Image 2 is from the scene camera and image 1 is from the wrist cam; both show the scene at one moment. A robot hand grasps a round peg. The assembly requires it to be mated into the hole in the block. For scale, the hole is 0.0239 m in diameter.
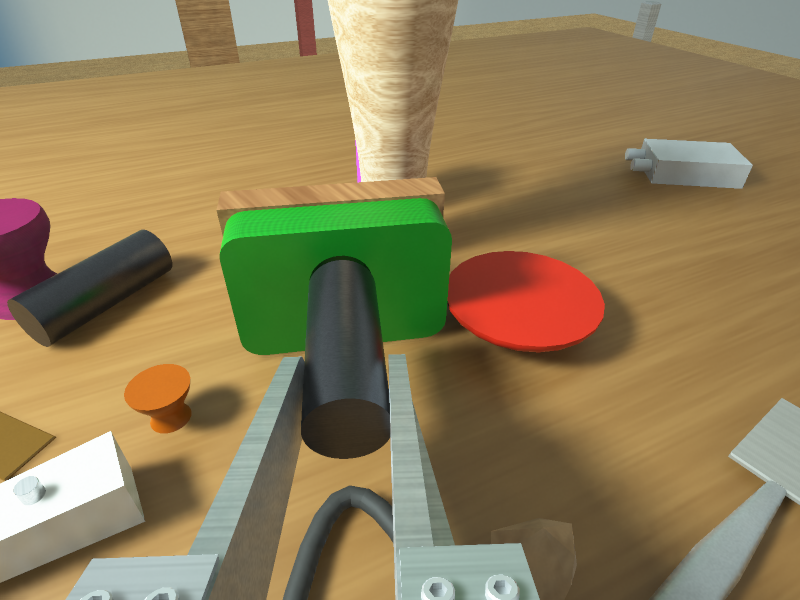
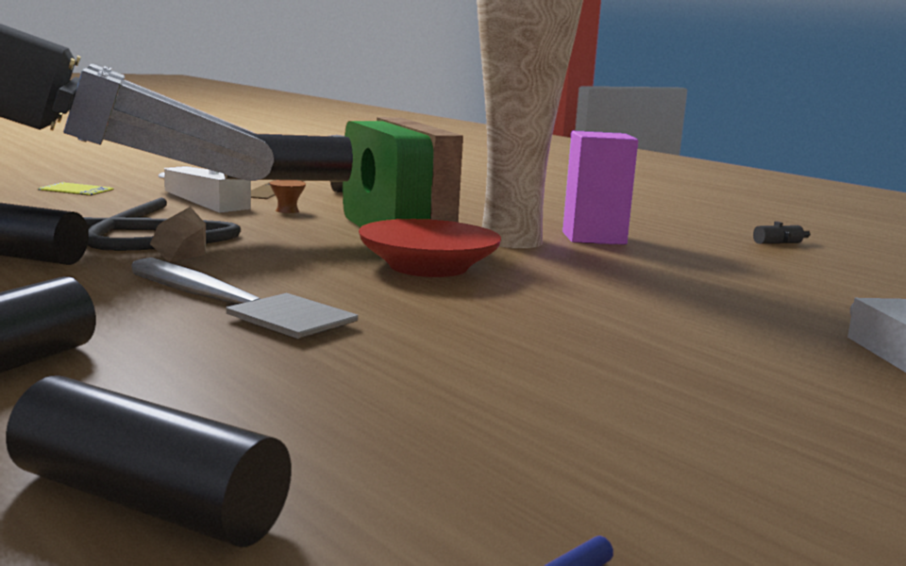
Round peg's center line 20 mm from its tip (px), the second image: [309, 158]
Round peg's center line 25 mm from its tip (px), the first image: [344, 334]
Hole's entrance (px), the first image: [341, 282]
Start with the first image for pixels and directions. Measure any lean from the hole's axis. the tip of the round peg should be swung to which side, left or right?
left
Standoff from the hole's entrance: 12.0 mm
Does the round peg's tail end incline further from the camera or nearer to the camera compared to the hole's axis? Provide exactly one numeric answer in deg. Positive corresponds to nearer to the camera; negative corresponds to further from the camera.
1
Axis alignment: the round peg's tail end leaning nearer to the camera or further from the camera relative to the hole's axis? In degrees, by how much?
Nearer, 1°
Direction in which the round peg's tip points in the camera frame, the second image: [0.93, -0.02, 0.37]
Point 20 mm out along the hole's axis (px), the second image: [331, 170]
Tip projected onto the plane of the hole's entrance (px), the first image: [339, 269]
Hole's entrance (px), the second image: [367, 170]
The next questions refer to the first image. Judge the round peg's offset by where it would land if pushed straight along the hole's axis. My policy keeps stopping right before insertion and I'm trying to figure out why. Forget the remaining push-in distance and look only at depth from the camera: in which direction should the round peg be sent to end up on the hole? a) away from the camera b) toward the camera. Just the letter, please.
a
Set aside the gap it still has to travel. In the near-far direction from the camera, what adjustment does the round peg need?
Move it farther from the camera.
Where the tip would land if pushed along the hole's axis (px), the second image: [368, 159]
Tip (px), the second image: [346, 159]
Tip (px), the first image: [342, 288]
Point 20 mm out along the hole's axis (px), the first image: [345, 315]
